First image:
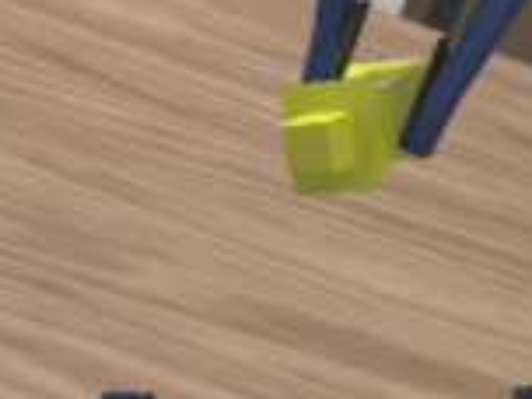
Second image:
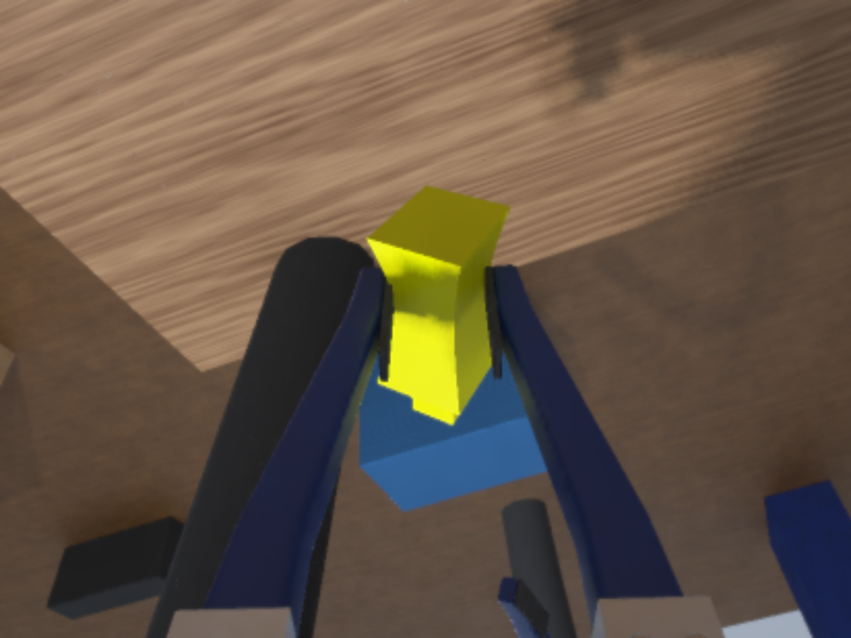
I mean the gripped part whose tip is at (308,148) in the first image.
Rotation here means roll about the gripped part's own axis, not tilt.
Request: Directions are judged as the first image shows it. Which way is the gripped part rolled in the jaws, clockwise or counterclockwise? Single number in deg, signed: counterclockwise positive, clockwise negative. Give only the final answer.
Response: 29
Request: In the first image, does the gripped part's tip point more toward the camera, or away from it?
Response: Toward
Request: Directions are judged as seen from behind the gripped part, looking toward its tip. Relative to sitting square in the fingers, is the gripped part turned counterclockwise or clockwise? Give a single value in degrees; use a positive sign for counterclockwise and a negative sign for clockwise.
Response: -29
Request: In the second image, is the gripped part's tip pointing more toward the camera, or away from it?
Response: Away
